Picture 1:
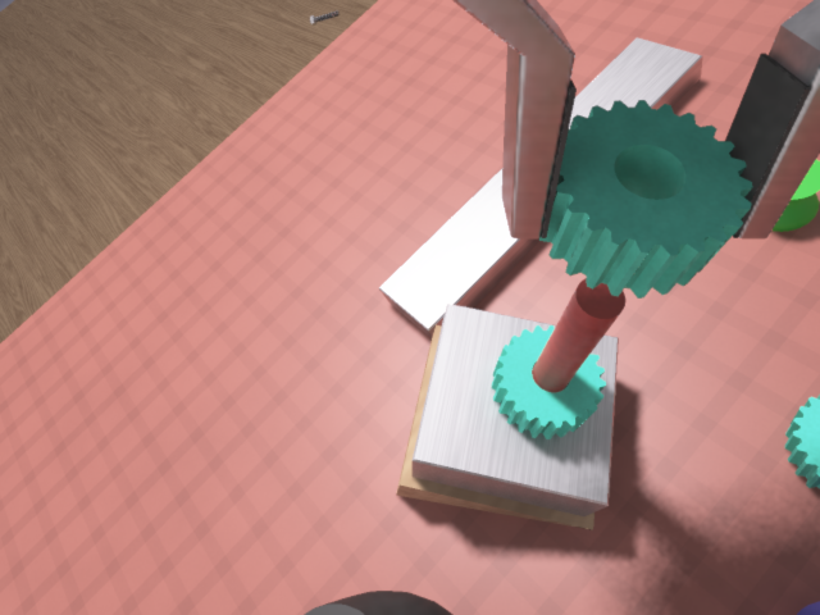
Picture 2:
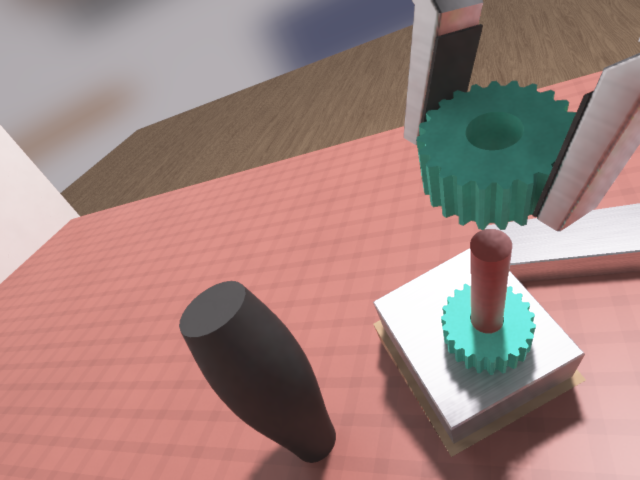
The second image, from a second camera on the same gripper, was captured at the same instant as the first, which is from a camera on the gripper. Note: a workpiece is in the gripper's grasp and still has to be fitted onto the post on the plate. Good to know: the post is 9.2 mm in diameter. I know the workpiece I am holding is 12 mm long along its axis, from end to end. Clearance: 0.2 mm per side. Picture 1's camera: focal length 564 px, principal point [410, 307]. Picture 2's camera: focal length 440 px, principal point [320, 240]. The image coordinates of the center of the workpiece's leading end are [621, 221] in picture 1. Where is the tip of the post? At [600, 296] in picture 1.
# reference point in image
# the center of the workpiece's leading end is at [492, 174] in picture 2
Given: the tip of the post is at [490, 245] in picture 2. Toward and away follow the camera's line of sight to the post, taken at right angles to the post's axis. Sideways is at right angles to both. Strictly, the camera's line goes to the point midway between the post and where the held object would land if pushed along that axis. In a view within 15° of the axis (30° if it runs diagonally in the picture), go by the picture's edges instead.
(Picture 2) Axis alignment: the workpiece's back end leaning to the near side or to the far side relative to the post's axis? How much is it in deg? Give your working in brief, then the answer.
Leading end at [492, 174]
10 mm back along its center line: [493, 137]
If it were straight, that would be at [493, 137]
The difference has a component of 0.0 px to the near side
At about 3.95 px/mm, that's 0.0 / 3.95 = 0.0 mm
Its back end leans asin(0.0 / 10) = 0° that way
Answer: 0°
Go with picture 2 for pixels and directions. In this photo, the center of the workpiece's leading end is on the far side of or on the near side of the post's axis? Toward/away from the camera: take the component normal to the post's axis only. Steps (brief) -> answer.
Picture 2: leading end at [492, 174], post at [490, 245]
Picture 1: leading end at [621, 221], post at [600, 296]
Let g be the gap along the axis, d the offset away from picture 2's camera, and s the offset to the right in picture 2
s ≈ -0.5 mm
In picture 2 it looks 14.1 mm out along the axis: 0.54 g + 0.84 d = 14.1
In picture 1 it looks -3.5 mm across the axis (right is positive): -0.96 d + 0.27 s = -3.5
Solving: g = 20.7 mm, d = 3.5 mm
Answer: far side
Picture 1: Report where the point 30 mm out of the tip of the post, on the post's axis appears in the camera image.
[665, 195]
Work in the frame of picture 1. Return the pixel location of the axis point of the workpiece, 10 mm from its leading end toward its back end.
[645, 179]
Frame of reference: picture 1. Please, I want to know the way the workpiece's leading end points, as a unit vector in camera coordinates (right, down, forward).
[0.00, 0.45, 0.89]
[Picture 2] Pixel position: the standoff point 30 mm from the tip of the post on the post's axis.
[495, 153]
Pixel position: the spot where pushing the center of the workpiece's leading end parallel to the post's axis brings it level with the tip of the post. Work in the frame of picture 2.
[489, 232]
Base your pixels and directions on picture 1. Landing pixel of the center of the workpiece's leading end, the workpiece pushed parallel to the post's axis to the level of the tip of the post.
[585, 285]
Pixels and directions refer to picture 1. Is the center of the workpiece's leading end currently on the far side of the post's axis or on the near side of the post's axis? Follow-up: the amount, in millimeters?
far side, 0.6 mm
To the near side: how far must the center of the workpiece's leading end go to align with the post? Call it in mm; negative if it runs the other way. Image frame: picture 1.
0.6
